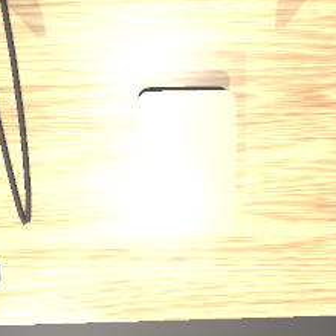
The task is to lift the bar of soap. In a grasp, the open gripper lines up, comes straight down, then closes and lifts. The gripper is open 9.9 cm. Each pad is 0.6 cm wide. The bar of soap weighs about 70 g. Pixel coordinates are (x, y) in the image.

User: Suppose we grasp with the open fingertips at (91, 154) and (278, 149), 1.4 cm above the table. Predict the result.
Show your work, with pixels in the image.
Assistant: Way in: clear.
The fingers overlap it by 0.8 cm from their tips.
Width at the pads: 4.9 cm
Once gripped, the pads press on it head-on.
Weight: about 70 g
Center of mass: (185, 160), 0.5 cm horizontally from the middle of where it's gripped
The pads can hold that.
Answer: It's held firmly, and lifts cleanly.
